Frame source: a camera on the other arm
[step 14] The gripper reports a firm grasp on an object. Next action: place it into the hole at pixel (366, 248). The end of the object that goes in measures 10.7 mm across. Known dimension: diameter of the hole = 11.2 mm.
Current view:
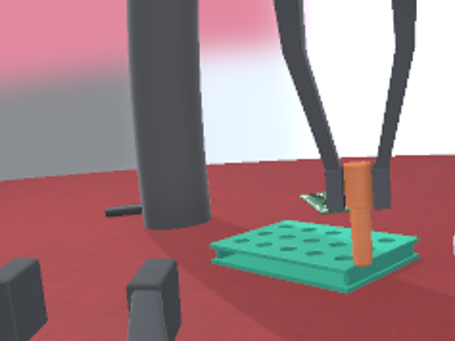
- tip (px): [363, 264]
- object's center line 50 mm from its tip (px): [358, 173]
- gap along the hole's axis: 0.2 mm
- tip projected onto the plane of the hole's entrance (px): [363, 265]
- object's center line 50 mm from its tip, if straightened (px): [358, 173]
